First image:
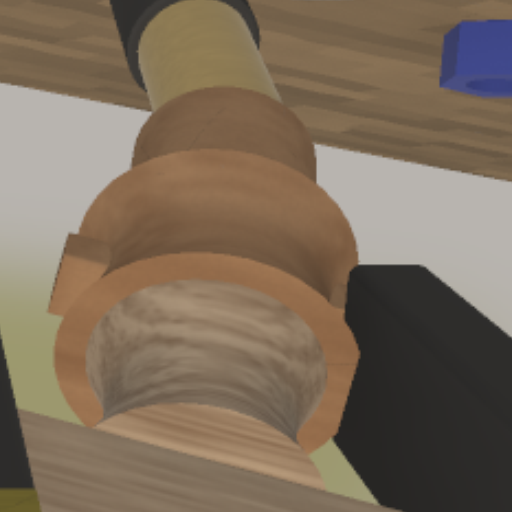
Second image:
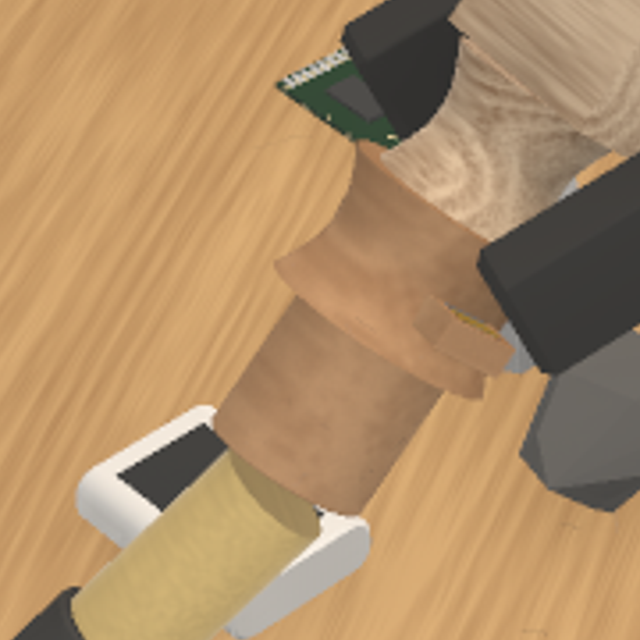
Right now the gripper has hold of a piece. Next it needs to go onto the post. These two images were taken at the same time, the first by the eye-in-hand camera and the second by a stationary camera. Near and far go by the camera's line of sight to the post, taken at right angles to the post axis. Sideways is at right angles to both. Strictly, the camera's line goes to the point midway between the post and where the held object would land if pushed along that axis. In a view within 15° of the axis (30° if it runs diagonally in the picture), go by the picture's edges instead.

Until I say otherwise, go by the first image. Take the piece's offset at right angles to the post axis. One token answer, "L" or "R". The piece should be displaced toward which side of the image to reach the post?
R

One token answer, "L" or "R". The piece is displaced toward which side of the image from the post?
L

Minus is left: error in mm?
-1.7 mm

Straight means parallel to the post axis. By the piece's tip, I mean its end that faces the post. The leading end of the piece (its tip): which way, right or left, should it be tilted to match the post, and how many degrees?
Left, 13.5°

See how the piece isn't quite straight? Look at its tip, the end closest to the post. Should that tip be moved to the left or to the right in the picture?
Left

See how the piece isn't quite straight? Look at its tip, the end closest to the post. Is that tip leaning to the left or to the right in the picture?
Right
